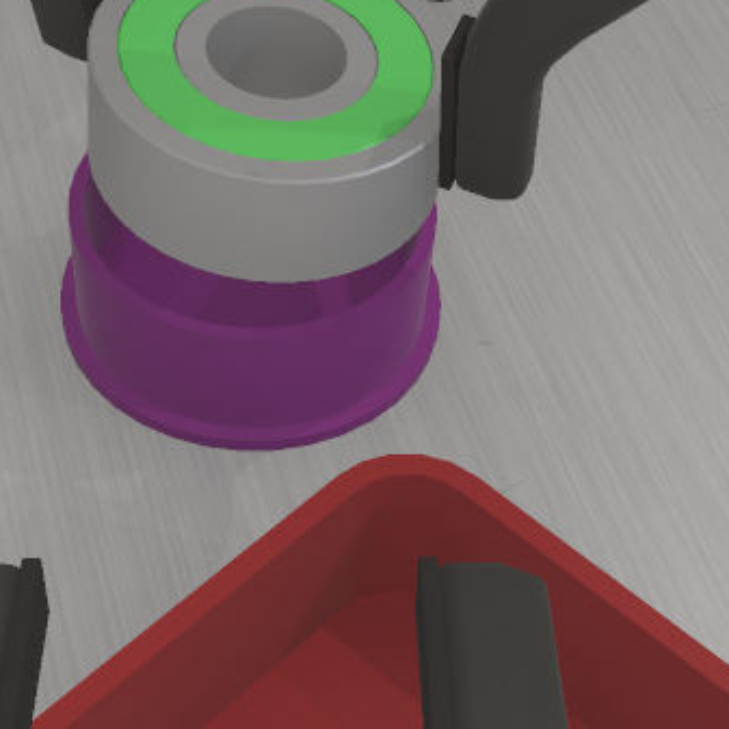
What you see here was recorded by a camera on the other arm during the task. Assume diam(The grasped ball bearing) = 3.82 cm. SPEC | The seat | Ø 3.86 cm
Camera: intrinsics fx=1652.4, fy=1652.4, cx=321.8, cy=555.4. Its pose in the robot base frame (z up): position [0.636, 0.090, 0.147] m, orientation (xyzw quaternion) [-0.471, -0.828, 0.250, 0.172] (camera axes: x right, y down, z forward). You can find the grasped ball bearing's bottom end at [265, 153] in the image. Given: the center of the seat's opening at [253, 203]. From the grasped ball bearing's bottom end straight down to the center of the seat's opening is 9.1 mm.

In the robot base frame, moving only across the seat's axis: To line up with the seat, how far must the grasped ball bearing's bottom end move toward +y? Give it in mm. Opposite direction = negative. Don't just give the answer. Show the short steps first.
Move to the right ≈ -1.2 mm, along [-0.50, 0.86, 0.00]
Move away from the viewer ≈ 2.1 mm, along [-0.86, -0.50, 0.00]
y: -1.2 × 0.86 + 2.1 × -0.5 = -2.1 mm
Answer: -2.1
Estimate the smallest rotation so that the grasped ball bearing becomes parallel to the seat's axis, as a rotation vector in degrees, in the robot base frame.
[3, 1, 0]
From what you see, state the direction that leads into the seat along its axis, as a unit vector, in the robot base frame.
[0.00, 0.00, -1.00]
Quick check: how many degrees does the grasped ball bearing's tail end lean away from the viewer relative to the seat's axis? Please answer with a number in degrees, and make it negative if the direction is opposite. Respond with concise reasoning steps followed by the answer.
If it were straight, the grasped ball bearing would be seen about 49° from end-on
It's seen about 49° from end-on
Its tail end leans 49 - 49 = 0°
Answer: 0
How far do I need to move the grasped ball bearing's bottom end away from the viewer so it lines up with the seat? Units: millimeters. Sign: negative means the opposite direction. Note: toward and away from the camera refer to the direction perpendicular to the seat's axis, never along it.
2.1
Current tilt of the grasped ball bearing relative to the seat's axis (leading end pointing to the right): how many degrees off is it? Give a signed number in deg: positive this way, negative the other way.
-4
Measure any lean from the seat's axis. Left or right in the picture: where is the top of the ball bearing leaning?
Right
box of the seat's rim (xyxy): [83, 92, 420, 327]
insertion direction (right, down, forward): [-0.05, 0.58, 0.82]
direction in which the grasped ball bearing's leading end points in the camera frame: [-0.11, 0.57, 0.82]
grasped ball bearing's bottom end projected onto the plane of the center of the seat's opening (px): [264, 216]
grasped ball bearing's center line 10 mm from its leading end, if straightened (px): [267, 79]
